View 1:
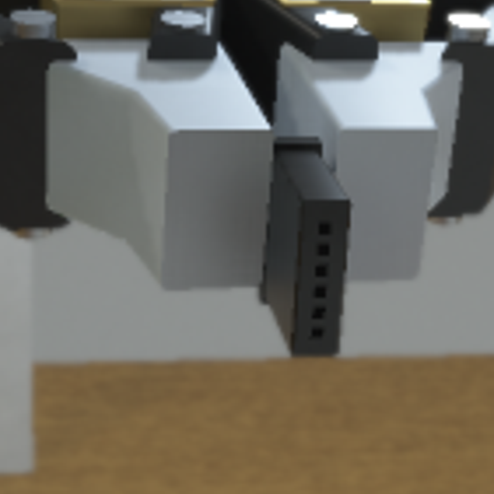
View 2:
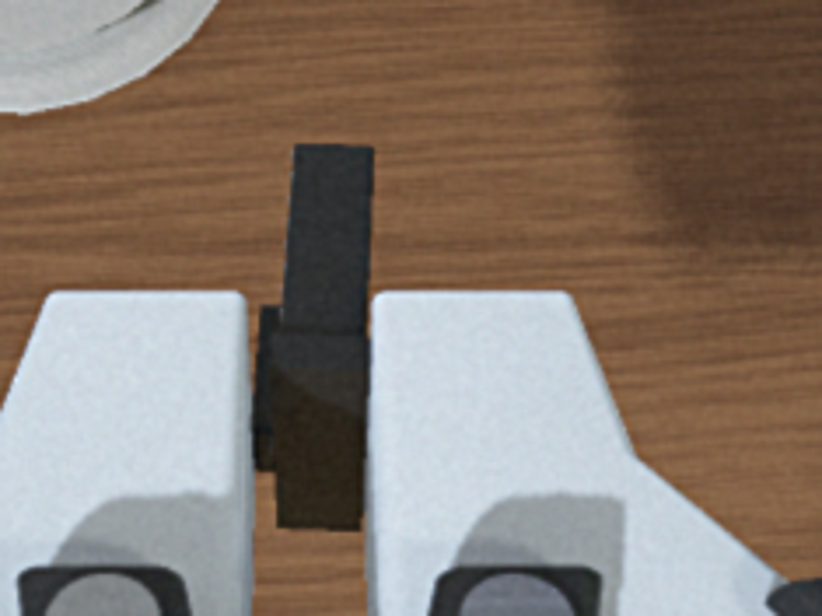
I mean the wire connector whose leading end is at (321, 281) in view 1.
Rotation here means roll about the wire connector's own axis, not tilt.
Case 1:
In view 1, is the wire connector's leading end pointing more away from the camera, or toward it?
toward
